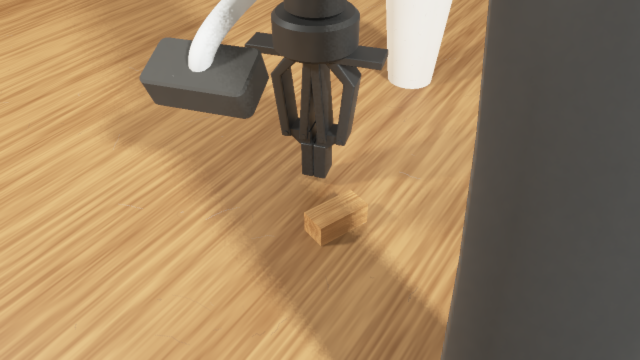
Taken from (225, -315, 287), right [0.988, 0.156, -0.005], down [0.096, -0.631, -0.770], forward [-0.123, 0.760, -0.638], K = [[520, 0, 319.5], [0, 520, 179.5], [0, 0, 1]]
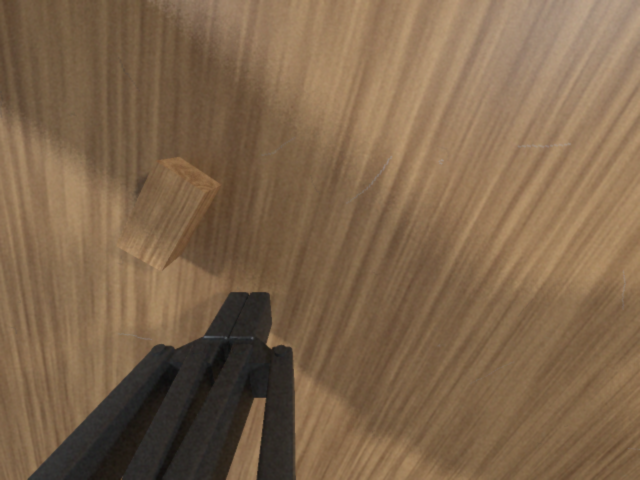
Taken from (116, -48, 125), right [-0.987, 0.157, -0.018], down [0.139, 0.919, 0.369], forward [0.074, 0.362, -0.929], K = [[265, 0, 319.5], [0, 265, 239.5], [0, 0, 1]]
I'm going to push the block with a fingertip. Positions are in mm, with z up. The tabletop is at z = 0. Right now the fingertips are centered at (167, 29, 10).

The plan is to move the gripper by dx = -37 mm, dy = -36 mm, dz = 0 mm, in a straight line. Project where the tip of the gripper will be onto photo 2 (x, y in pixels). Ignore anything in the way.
(308, 235)

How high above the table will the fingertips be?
10 mm

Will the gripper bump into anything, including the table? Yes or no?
No

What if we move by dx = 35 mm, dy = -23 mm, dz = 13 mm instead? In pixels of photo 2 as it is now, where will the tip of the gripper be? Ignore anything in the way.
(156, 293)
